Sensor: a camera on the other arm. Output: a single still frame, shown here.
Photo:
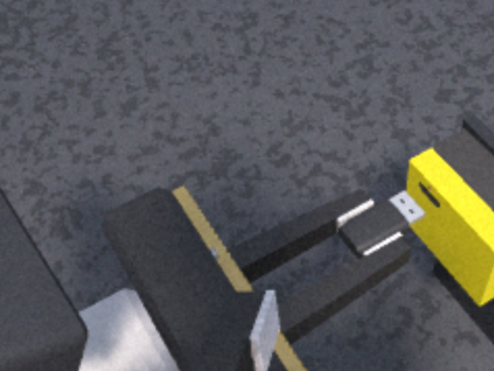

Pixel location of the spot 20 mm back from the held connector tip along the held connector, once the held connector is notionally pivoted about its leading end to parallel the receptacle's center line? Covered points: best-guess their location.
(375, 226)

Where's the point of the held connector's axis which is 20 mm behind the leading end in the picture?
(376, 227)

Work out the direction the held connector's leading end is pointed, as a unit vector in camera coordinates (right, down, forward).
[0.82, -0.48, 0.31]

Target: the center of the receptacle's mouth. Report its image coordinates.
(429, 195)

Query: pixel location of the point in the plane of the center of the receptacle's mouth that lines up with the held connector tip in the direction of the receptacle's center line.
(428, 196)

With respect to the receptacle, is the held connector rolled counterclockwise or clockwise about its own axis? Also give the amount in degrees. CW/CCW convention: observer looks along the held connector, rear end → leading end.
Hard to tell from this view: probably between 20° clockwise and 9° counterclockwise. A closer look or another angle would help.
